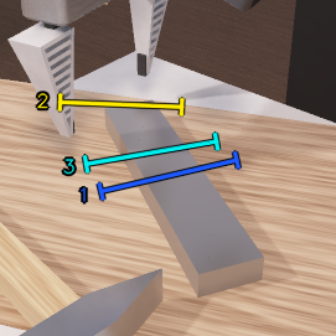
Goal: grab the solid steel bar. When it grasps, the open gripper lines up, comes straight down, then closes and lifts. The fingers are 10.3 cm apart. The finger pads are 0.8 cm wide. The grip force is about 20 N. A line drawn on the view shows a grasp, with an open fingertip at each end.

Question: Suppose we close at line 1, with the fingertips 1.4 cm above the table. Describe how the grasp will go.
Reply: It's held firmly, and lifts cleanly.
